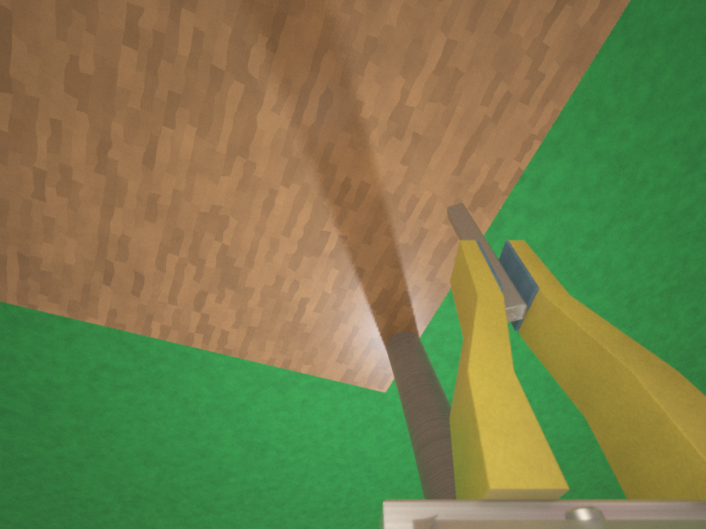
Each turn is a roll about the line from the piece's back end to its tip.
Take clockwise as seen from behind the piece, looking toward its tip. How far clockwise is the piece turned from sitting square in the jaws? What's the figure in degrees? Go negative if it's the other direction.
-19
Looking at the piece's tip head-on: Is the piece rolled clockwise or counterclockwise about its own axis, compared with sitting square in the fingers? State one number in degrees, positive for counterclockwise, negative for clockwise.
-19
